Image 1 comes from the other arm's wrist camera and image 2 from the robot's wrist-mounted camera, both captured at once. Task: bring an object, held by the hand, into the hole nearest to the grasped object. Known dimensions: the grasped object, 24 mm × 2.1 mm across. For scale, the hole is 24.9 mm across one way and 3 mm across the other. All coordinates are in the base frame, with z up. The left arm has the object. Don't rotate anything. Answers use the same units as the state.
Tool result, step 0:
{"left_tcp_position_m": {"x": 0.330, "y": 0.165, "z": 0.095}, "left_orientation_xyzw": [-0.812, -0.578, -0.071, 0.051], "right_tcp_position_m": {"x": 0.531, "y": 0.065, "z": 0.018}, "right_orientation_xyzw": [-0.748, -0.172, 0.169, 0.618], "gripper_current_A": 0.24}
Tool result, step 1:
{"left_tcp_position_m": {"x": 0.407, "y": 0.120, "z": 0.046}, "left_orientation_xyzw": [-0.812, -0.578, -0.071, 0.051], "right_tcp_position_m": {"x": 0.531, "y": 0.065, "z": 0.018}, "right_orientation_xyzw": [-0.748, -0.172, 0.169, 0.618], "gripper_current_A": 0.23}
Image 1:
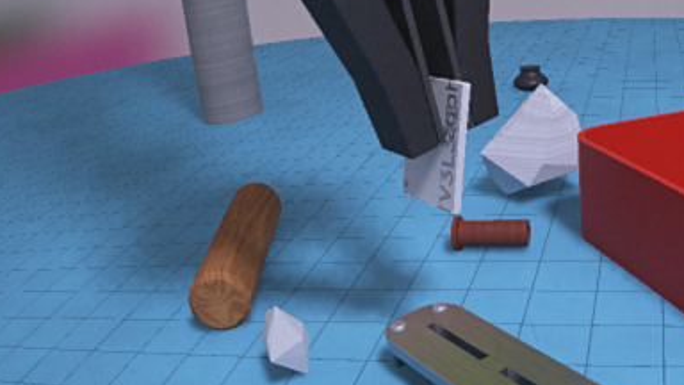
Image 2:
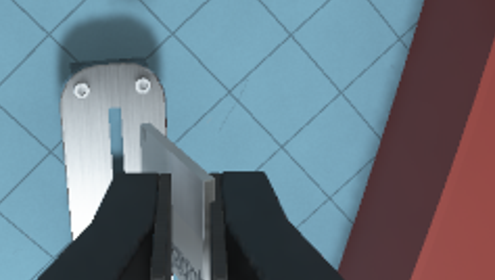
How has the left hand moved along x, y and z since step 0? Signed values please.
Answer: {"x": 0.077, "y": -0.045, "z": -0.049}
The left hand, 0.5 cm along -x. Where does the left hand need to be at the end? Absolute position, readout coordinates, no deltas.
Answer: {"x": 0.402, "y": 0.120, "z": 0.046}
